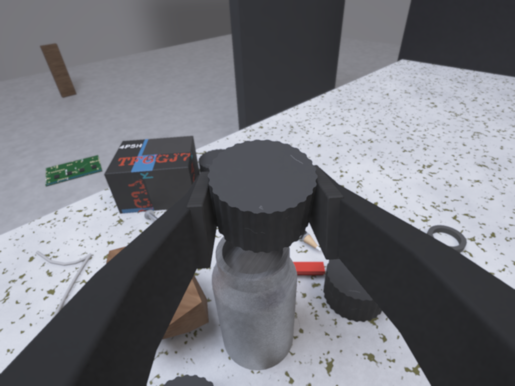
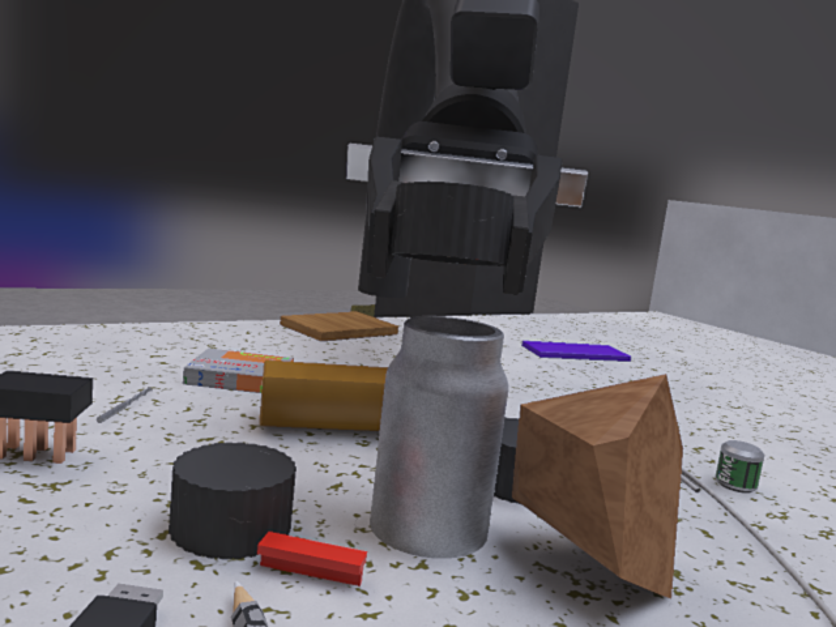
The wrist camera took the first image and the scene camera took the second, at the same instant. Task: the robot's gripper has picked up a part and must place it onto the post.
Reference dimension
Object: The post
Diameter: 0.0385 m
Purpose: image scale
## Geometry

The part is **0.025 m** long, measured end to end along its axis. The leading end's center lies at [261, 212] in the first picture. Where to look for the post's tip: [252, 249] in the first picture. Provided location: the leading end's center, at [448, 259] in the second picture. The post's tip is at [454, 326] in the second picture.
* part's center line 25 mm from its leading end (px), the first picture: [262, 172]
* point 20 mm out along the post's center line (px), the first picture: [250, 220]
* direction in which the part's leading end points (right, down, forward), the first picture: [0.00, 0.69, 0.72]
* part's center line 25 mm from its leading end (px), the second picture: [455, 193]
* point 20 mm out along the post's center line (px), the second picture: [460, 274]
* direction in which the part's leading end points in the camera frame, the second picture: [-0.10, 0.99, 0.01]
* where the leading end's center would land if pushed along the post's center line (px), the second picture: [440, 324]
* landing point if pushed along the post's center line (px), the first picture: [263, 249]
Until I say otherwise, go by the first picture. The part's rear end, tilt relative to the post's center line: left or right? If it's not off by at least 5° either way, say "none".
none
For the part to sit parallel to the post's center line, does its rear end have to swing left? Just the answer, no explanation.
yes
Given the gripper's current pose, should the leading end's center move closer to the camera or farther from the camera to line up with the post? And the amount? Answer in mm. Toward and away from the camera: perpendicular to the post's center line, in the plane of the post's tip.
farther, 0.3 mm
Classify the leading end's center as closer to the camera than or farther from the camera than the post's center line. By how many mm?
closer, 0.3 mm
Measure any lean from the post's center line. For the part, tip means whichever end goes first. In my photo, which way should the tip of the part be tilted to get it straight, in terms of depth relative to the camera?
Toward the camera
